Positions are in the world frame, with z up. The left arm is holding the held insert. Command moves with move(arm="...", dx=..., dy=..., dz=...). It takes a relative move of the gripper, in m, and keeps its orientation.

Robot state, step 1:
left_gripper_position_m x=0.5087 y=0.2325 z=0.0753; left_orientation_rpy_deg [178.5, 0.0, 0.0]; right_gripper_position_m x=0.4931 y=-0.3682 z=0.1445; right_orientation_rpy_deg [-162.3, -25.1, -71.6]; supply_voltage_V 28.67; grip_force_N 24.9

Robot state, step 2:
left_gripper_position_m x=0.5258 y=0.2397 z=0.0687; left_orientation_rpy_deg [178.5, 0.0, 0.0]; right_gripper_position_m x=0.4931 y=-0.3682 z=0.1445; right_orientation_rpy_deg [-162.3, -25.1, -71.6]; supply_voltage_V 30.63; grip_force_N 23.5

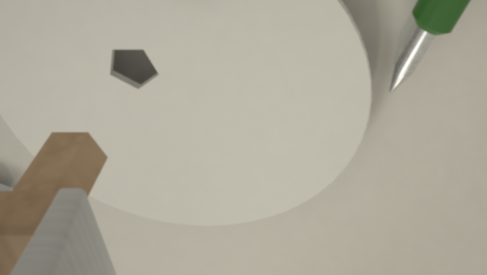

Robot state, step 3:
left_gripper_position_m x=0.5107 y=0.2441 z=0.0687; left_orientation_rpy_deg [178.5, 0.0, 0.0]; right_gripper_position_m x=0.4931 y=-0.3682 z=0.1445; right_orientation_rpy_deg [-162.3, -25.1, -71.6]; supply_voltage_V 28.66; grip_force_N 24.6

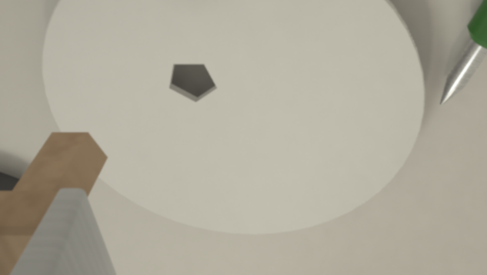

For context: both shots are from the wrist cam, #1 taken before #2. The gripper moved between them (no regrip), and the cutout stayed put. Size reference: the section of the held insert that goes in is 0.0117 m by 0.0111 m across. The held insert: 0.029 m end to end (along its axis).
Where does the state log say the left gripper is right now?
x=0.5107 y=0.2441 z=0.0687
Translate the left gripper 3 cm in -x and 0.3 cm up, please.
move(arm="left", dx=-0.0300, dy=0.0000, dz=0.0030)
